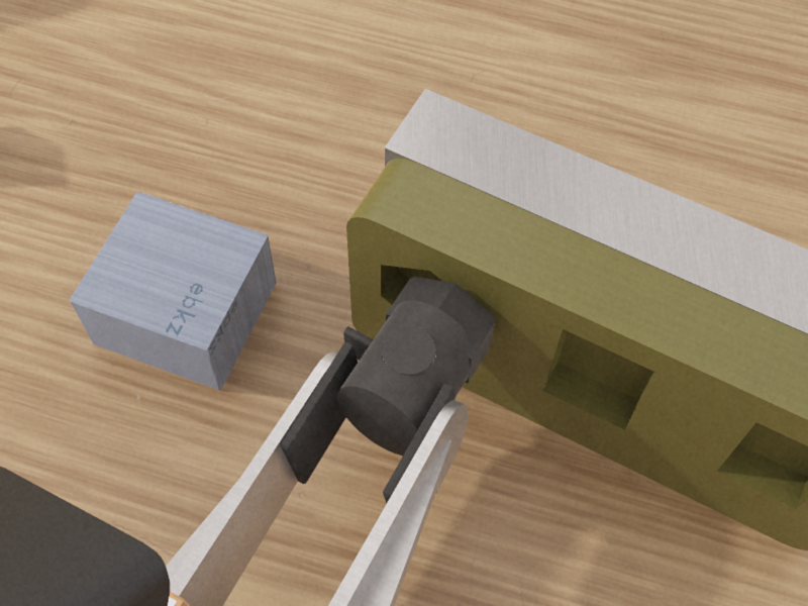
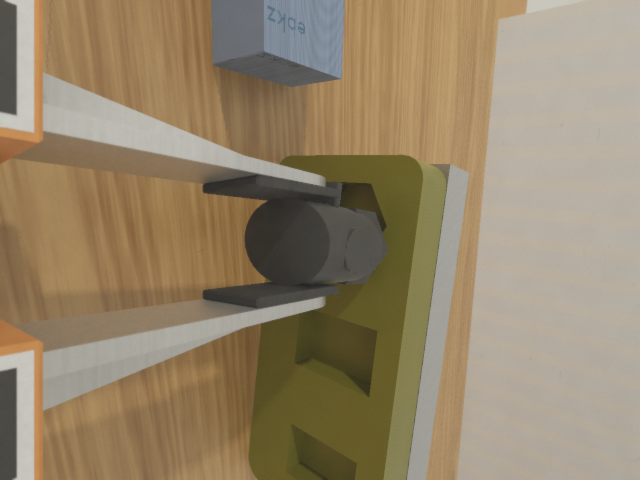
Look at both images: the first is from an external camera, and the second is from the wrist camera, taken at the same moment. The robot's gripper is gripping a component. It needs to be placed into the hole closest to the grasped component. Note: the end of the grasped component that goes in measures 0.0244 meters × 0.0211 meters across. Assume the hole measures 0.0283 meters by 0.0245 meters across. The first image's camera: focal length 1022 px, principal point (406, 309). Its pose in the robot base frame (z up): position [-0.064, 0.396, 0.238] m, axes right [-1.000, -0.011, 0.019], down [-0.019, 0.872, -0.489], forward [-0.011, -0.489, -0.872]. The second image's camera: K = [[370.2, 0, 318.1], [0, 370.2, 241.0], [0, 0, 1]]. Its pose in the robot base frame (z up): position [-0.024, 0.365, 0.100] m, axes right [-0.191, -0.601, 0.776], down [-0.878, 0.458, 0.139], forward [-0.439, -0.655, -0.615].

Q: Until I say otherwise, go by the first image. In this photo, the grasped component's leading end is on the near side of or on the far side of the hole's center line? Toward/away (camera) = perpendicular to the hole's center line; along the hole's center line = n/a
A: Near side
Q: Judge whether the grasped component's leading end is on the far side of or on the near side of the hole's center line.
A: Near side
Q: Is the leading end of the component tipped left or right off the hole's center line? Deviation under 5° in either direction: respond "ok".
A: ok
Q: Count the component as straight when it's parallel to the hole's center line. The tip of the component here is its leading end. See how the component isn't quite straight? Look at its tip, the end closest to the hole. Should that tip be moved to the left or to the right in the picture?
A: Left
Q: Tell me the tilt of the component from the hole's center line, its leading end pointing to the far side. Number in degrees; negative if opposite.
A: -2
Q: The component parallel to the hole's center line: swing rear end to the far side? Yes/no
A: No
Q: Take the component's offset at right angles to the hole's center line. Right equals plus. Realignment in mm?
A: -5.7 mm
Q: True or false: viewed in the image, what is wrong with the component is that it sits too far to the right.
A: True
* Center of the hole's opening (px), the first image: (427, 302)
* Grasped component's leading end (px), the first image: (453, 309)
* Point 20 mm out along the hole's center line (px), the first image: (385, 372)
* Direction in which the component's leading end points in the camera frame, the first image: [0.51, -0.76, 0.41]
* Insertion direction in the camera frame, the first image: [0.47, -0.77, 0.44]
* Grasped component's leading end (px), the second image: (355, 245)
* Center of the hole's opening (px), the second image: (347, 221)
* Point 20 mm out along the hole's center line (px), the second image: (306, 218)
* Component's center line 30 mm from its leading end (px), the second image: (287, 240)
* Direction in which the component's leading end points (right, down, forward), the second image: [0.63, 0.04, 0.77]
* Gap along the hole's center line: 1.2 mm
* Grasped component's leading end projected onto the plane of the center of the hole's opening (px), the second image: (357, 245)
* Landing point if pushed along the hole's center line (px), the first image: (455, 305)
